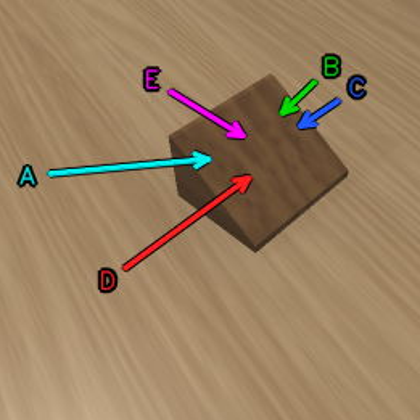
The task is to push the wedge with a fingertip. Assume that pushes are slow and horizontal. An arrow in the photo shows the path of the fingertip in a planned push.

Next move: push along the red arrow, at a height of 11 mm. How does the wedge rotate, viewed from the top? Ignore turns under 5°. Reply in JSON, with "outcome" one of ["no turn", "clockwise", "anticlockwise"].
{"outcome": "anticlockwise"}
